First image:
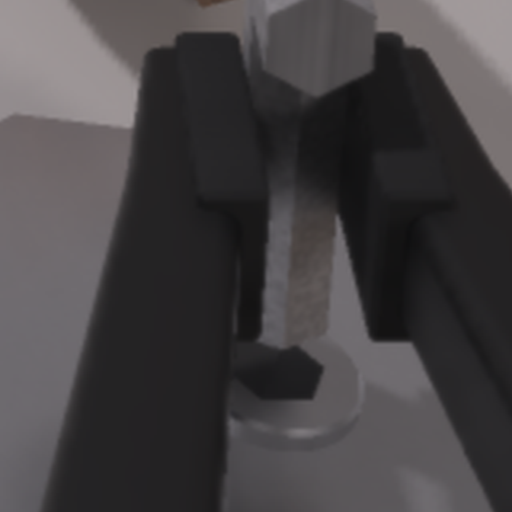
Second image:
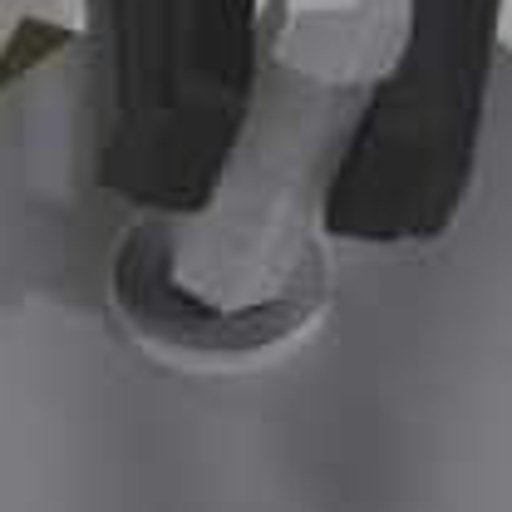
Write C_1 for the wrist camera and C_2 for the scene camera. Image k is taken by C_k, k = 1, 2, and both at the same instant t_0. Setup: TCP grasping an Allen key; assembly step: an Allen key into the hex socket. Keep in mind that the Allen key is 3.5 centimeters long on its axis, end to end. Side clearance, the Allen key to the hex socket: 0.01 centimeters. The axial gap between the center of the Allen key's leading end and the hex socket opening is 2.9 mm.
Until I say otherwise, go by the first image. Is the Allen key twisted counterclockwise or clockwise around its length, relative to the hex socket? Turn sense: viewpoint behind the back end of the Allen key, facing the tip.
Counterclockwise
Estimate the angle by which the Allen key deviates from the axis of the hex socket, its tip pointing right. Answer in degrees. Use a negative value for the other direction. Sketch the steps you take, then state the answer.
Tip at [276, 322]
20 mm back along its center line: [292, 103]
If it were straight, that would be at [345, 118]
The difference has a component of 55.4 px left
At about 13.54 px/mm, that's 55.4 / 13.54 = 4.1 mm
Its back end leans asin(4.1 / 20) = 12° that way, so its tip points right
Answer: 12
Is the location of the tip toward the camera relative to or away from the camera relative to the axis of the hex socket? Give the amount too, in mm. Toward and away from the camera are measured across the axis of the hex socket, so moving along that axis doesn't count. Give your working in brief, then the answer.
The first image: tip at [276, 322], hex socket at [273, 366]
The second image: tip at [226, 266], hex socket at [221, 271]
Let g be the gap along the axis, d the offset away from the first image's camera, and s the offset to the right in the first image
s ≈ -0.9 mm
In the first image it looks 3.3 mm out along the axis: 0.79 g + 0.62 d = 3.3
In the second image it looks 0.4 mm out along the axis: 0.63 g - 0.74 d + 0.23 s = 0.4
Solving: g = 2.9 mm, d = 1.6 mm
Answer: 1.6 mm away
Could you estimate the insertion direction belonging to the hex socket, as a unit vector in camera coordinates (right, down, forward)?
[-0.19, 0.82, 0.54]
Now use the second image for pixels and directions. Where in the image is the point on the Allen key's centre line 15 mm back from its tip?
[280, 140]
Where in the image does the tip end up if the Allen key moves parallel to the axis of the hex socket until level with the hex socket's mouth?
[225, 293]
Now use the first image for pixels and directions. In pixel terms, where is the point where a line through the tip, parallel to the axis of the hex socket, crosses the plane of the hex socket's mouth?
[267, 350]
